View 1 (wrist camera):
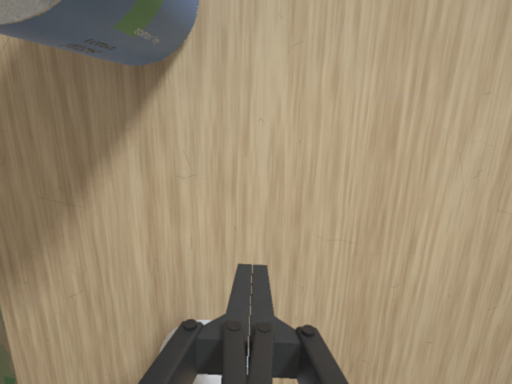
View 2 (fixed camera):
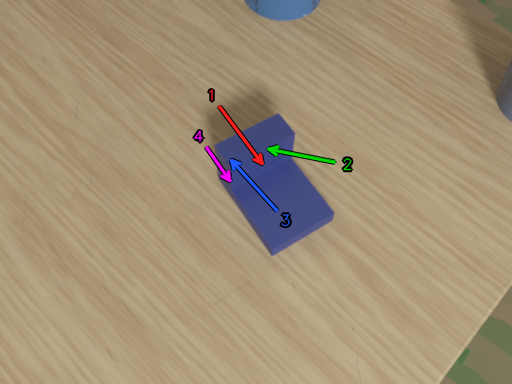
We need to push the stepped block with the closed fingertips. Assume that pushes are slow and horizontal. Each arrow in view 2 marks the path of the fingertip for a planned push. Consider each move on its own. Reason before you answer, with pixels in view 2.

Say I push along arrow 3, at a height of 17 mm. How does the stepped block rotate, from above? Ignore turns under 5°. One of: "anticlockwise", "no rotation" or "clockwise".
Center of mass: (266, 177)
Path: (276, 210) to (231, 160)
Looking along the push, its line passes 12 mm left of the center of mass.
Pushing on the left turns it clockwise.
Answer: clockwise

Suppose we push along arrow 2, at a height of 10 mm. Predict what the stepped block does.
Center of mass: (266, 177)
Path: (334, 162) to (269, 149)
Looking along the push, its line passes 28 mm right of the center of mass.
Pushing on the right turns it counterclockwise.
Answer: It slides, and turns counterclockwise by about 35° (seen from above).
